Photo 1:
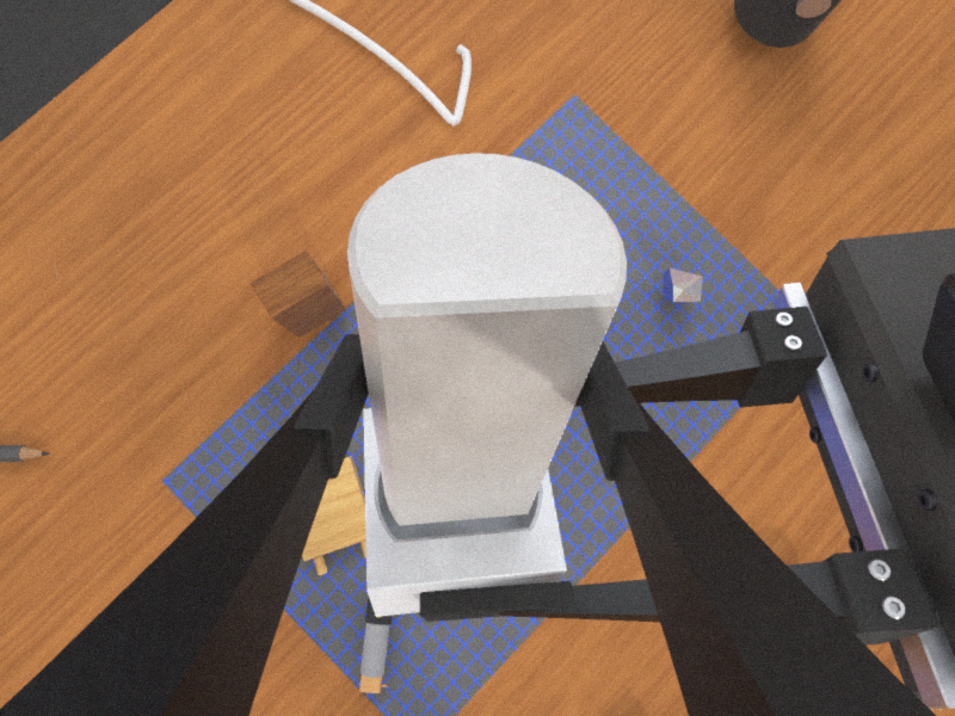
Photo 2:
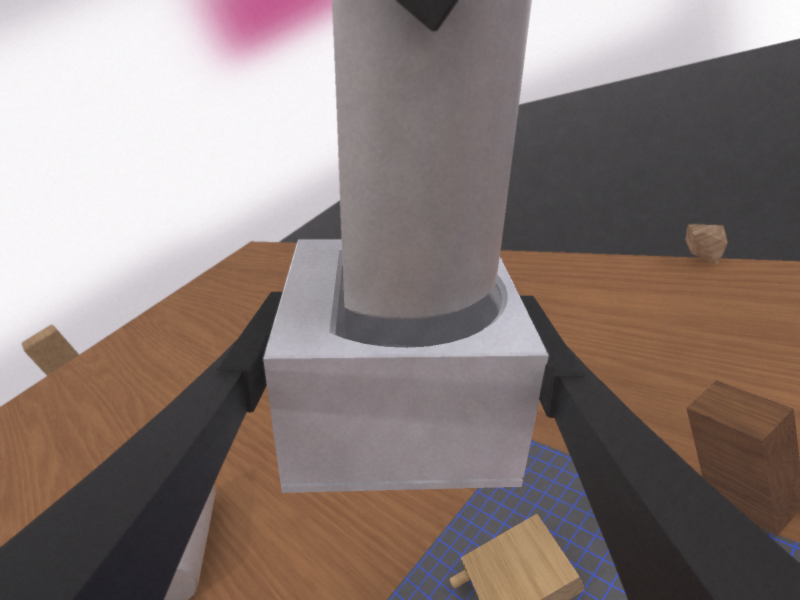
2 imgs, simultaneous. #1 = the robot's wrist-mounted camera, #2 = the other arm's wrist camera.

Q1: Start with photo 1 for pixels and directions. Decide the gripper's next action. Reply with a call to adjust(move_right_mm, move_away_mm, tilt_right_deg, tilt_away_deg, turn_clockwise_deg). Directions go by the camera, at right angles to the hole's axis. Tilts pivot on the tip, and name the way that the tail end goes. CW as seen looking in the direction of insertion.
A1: adjust(0.0, -0.1, 0, 0, 0)
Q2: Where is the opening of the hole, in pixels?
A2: (459, 484)
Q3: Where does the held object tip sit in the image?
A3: (459, 479)
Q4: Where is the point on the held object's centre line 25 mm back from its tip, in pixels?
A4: (464, 438)
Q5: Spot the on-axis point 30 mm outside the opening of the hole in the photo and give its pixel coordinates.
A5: (465, 435)
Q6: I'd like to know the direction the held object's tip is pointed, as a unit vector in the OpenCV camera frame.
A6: [-0.07, 0.53, 0.84]
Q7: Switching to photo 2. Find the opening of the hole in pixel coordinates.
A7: (400, 285)
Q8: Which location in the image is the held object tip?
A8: (401, 272)
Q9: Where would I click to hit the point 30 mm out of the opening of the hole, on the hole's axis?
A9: (404, 142)
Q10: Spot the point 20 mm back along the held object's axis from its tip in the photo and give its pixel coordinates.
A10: (403, 178)
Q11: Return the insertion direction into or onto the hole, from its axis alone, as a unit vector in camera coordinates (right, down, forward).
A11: [-0.02, 0.86, 0.51]
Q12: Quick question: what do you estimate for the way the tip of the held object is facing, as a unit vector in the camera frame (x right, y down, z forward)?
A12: [-0.02, 0.86, 0.51]
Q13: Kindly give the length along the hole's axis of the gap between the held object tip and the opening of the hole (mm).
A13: 3.3
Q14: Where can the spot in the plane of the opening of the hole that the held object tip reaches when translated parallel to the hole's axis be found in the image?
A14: (401, 285)
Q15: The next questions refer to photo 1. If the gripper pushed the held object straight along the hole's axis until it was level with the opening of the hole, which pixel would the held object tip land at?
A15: (459, 483)
